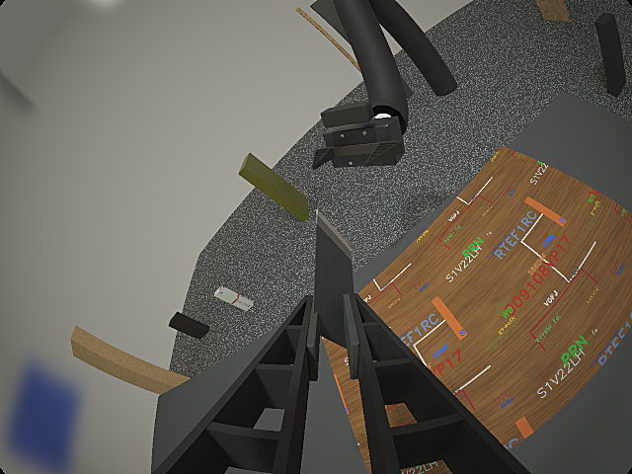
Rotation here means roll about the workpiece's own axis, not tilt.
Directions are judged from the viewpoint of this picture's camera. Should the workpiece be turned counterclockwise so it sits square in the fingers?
no
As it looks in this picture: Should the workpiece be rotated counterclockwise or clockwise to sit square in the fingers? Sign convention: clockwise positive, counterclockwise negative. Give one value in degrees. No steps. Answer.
+31.5
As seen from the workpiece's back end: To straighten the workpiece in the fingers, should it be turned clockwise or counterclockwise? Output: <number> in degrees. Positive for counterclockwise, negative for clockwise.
-31.5
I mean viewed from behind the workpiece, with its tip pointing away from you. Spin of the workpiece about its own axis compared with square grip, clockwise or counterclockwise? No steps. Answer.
counterclockwise
